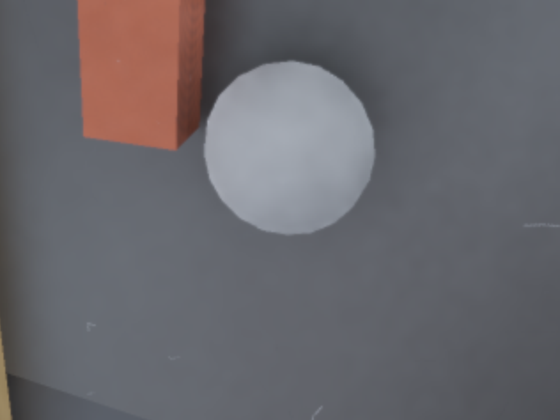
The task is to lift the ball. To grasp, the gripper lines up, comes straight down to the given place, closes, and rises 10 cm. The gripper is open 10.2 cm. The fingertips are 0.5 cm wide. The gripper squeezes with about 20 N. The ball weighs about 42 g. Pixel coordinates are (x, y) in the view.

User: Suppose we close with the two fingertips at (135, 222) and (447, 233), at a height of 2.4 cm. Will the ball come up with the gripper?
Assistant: No.
